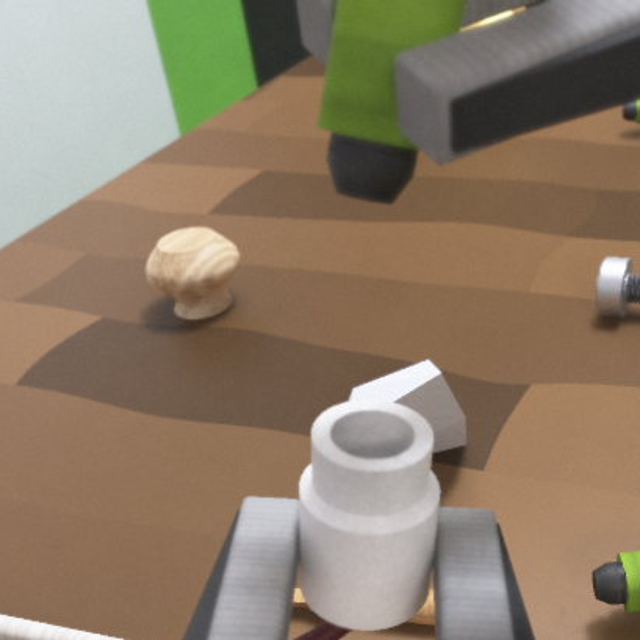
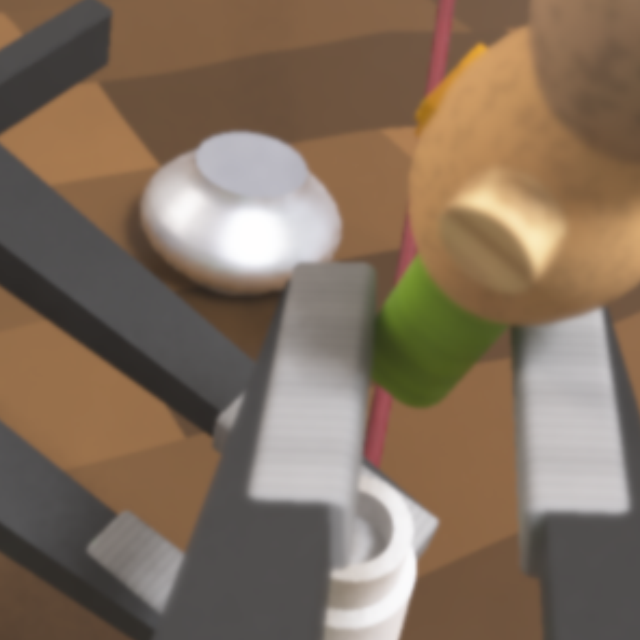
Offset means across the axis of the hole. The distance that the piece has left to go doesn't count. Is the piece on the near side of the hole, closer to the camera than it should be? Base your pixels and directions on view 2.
No

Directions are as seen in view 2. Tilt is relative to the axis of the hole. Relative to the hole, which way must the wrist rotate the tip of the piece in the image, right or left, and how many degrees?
Right, 11 degrees

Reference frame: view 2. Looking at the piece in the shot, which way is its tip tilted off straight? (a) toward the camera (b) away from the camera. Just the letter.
b

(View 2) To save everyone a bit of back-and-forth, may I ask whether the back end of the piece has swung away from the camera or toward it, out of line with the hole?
Toward

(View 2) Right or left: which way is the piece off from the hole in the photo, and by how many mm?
Right, 2.1 mm

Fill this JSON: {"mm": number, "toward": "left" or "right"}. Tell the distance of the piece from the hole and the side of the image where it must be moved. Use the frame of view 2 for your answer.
{"mm": 2.1, "toward": "left"}

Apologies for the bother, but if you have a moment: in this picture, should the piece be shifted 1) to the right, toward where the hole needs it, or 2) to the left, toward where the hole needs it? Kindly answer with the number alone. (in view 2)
2
